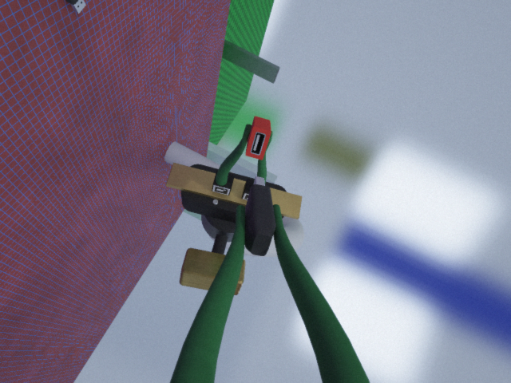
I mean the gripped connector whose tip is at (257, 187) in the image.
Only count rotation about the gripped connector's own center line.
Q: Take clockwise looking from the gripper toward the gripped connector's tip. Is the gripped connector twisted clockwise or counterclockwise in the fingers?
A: clockwise
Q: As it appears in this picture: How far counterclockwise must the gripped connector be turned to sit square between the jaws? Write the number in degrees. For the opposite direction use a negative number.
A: 13.9
